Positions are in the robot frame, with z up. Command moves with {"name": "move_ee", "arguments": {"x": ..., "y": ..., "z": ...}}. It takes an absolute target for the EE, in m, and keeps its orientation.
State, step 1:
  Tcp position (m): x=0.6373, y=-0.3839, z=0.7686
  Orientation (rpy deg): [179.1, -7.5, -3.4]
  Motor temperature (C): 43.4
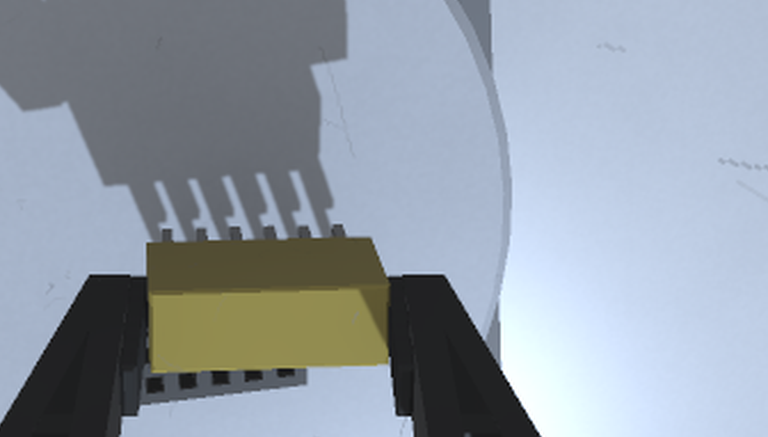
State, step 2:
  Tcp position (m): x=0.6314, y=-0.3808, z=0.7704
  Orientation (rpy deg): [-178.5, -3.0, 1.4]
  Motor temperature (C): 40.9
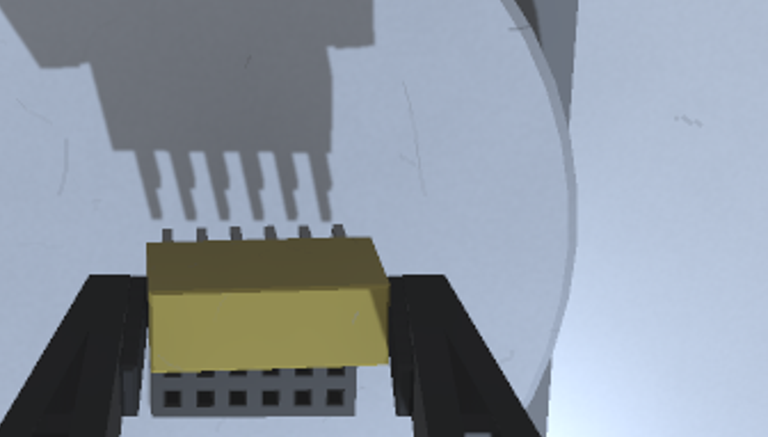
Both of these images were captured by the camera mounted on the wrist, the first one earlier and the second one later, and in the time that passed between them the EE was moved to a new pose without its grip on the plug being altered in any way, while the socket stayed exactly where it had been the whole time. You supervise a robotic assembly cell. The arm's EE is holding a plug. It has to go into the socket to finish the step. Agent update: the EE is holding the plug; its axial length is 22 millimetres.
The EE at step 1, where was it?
x=0.6373, y=-0.3839, z=0.7686
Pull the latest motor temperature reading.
40.9 C
